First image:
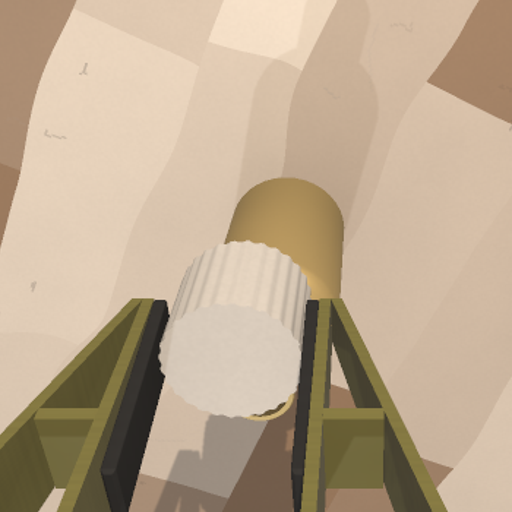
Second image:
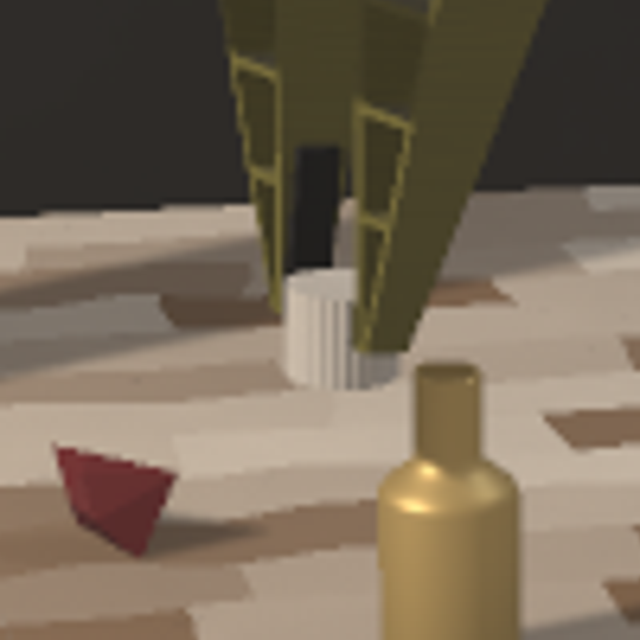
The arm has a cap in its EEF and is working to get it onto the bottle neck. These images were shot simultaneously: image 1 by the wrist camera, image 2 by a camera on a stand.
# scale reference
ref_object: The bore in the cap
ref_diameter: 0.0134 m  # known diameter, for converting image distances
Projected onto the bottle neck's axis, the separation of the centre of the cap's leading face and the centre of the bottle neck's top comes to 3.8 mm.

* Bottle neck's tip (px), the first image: (258,392)
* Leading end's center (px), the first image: (246,295)
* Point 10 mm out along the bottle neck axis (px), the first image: (250,436)
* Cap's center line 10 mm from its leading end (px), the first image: (236,339)
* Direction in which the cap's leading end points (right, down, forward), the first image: [0.00, -0.46, 0.89]
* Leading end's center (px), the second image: (342,372)
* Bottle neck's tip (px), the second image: (446,370)
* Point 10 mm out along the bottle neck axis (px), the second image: (445,313)
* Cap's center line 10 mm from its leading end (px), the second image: (343,313)
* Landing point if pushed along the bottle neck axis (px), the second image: (343,394)
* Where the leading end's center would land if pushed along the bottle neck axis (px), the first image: (249,282)

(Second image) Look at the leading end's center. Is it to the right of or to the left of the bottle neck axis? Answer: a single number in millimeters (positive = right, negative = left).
-17.4

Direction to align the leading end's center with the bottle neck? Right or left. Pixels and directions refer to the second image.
Right

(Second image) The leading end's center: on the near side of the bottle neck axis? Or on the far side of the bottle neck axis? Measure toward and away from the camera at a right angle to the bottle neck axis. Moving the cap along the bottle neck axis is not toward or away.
Near side

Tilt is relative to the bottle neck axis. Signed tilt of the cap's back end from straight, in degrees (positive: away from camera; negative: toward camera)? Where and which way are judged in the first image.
+2.6°
